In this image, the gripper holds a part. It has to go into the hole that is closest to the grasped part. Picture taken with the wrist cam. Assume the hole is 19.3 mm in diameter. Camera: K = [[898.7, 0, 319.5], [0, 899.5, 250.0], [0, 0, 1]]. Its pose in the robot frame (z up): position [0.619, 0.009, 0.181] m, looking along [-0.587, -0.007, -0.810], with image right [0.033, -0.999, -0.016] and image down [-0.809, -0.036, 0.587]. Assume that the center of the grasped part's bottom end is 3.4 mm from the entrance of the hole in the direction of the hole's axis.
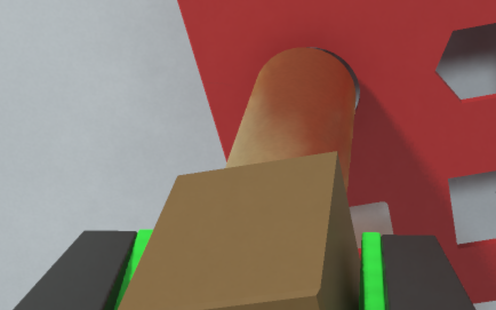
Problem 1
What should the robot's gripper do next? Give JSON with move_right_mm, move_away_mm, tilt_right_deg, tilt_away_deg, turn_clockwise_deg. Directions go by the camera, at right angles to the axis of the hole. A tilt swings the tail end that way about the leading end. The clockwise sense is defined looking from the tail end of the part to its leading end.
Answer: {"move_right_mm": 0.7, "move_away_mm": 2.1, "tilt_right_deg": 3, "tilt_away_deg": 4, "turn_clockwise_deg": 0}
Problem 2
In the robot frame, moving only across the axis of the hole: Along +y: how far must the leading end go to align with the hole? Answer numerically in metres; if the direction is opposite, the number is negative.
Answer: -0.001
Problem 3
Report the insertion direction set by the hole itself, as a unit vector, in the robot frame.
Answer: [0.00, 0.00, -1.00]
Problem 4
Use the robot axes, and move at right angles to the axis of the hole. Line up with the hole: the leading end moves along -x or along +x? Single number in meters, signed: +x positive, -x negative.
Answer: -0.002
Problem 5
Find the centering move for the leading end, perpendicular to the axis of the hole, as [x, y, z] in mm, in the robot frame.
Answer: [-2.1, -0.6, 0.0]
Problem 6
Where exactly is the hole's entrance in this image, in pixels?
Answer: (309, 94)
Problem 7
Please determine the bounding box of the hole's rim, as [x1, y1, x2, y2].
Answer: [259, 47, 360, 139]
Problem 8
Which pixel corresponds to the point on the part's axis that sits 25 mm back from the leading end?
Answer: (293, 150)
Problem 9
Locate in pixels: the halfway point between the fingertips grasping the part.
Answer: (261, 275)
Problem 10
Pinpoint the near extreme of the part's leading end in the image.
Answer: (308, 54)
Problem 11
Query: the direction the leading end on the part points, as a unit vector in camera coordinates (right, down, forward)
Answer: [0.07, -0.53, 0.85]
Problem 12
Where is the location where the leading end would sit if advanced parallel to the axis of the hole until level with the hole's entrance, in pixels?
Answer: (306, 84)
